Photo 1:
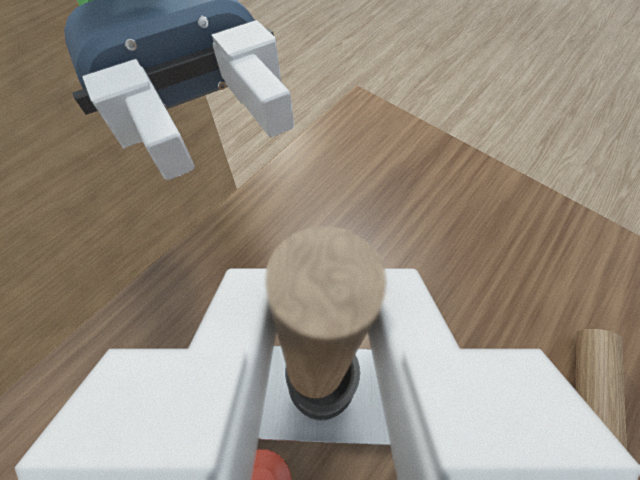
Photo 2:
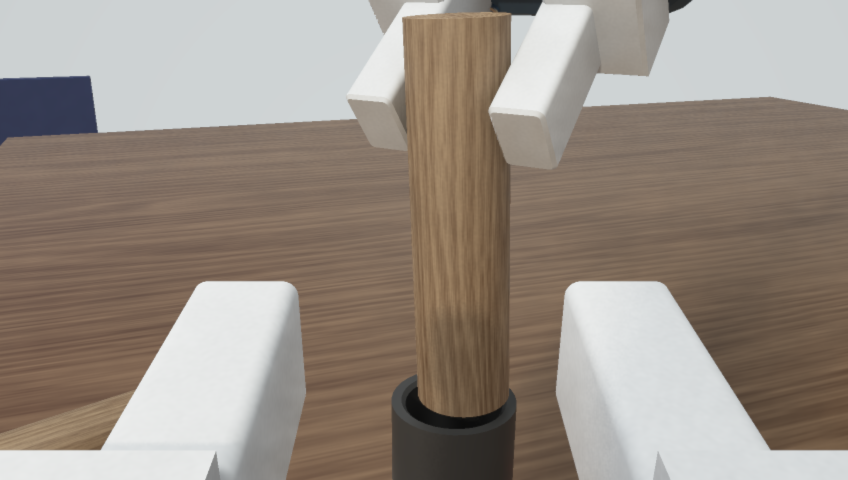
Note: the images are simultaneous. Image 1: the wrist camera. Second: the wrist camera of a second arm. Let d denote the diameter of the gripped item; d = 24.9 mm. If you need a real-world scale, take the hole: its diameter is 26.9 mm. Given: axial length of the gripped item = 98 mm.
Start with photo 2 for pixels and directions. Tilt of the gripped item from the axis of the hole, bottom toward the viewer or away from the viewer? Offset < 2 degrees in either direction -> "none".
none

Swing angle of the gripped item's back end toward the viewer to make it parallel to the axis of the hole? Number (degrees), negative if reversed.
-1

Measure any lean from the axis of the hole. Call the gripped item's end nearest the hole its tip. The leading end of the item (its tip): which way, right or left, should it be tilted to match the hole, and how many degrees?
Left, 2°

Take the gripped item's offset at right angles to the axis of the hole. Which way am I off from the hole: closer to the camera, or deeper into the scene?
Closer to the camera.

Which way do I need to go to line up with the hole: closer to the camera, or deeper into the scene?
Deeper into the scene.

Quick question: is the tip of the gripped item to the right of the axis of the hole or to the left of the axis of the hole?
right
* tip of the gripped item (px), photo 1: (315, 368)
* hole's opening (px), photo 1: (322, 370)
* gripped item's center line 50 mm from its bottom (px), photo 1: (319, 339)
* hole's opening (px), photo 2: (453, 399)
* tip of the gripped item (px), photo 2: (463, 391)
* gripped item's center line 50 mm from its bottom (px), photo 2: (460, 217)
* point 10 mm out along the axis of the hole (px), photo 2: (454, 367)
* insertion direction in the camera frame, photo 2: [-0.01, 0.95, 0.32]
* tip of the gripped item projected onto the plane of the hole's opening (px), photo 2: (463, 403)
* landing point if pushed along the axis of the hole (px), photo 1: (315, 369)
